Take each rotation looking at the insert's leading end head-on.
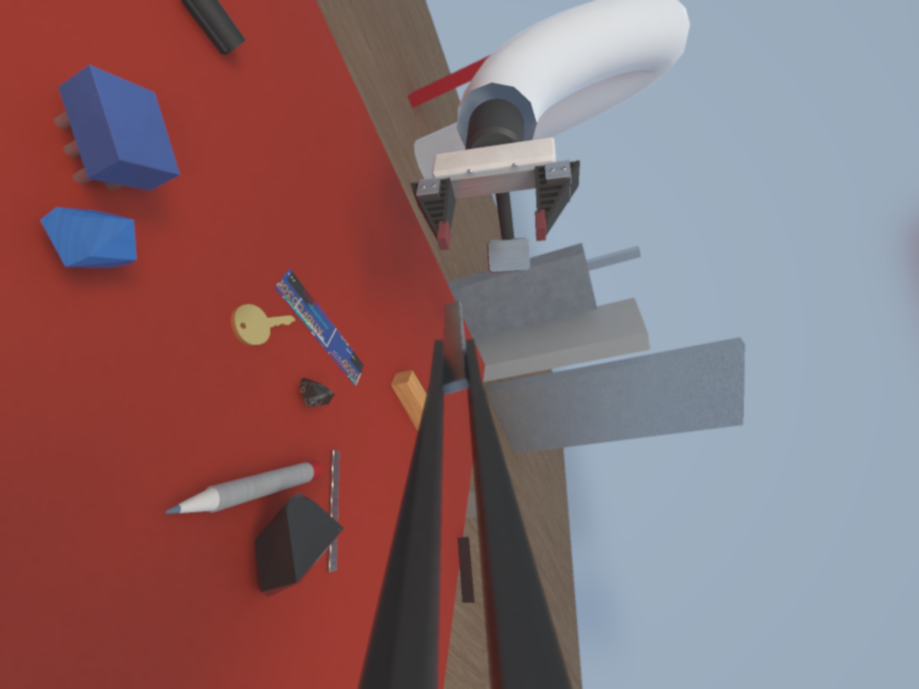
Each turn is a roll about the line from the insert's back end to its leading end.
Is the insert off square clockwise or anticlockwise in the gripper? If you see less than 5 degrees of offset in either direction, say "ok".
Clockwise
